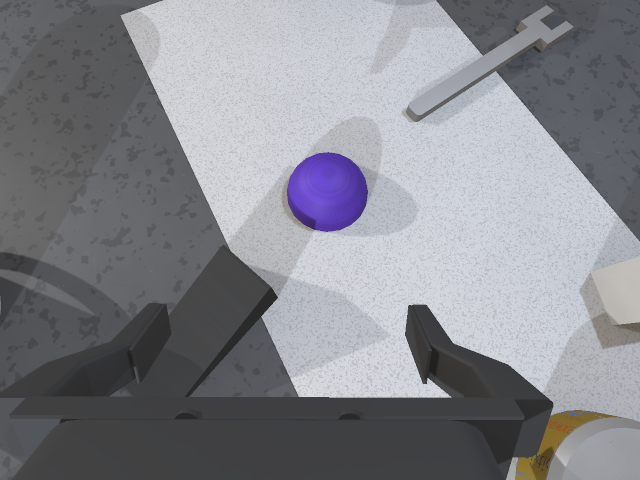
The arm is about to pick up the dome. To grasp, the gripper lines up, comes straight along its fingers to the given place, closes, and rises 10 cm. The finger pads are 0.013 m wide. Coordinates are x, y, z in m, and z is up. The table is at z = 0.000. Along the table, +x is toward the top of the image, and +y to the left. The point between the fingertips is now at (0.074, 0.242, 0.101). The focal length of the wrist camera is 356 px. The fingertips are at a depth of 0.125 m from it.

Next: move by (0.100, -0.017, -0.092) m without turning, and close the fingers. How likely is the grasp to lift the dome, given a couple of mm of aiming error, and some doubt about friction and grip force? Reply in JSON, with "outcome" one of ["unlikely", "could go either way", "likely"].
{"outcome": "likely"}

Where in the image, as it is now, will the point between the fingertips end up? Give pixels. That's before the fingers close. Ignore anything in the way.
(327, 184)

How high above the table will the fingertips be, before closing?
0.009 m

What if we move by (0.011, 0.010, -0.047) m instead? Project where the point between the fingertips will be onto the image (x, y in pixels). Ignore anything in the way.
(275, 306)

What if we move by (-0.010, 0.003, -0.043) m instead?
(288, 352)

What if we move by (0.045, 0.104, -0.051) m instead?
(99, 241)

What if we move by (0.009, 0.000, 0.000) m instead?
(288, 293)

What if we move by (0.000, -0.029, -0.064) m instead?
(352, 332)

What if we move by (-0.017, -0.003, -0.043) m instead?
(301, 366)

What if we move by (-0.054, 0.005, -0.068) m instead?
(286, 447)

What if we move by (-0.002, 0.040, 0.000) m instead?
(173, 325)
